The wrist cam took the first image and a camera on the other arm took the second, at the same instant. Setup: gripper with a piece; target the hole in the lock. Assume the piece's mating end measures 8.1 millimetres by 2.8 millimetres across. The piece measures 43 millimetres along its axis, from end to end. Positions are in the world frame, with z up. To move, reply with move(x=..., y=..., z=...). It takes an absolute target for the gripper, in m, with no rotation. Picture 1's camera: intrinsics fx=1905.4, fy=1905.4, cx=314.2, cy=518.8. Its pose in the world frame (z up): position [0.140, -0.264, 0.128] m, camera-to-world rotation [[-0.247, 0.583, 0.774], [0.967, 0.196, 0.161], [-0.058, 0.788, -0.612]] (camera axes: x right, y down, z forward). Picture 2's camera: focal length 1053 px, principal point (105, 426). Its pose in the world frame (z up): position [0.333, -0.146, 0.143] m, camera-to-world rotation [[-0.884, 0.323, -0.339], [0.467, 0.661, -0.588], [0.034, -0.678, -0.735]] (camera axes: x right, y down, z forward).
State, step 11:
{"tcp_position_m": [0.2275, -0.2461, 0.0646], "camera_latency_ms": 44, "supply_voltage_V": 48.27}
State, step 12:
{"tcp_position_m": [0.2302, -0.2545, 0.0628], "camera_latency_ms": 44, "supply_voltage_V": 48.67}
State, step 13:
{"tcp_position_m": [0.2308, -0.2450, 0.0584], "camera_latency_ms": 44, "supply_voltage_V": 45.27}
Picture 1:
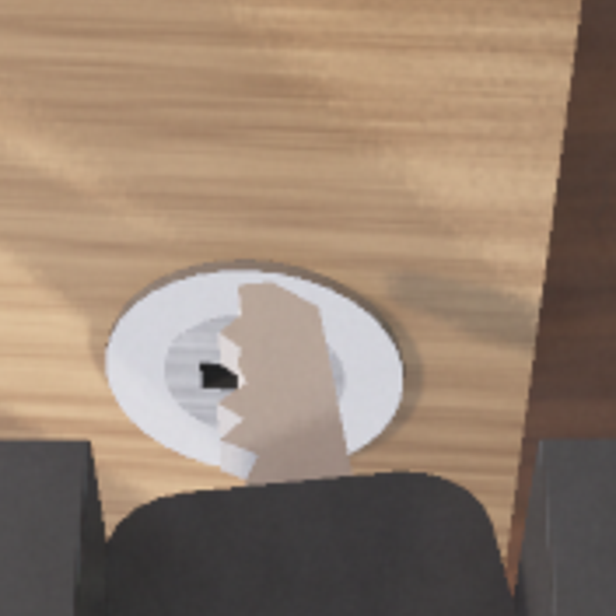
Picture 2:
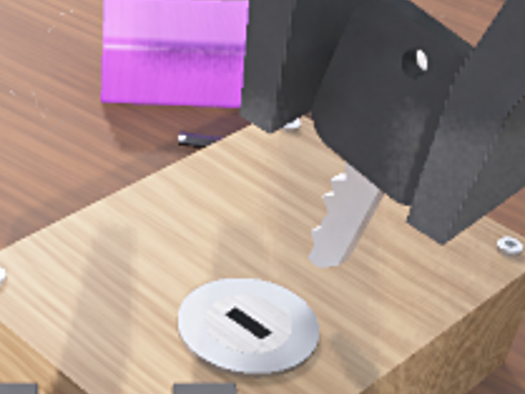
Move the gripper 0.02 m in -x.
move(x=0.2108, y=-0.2450, z=0.0584)
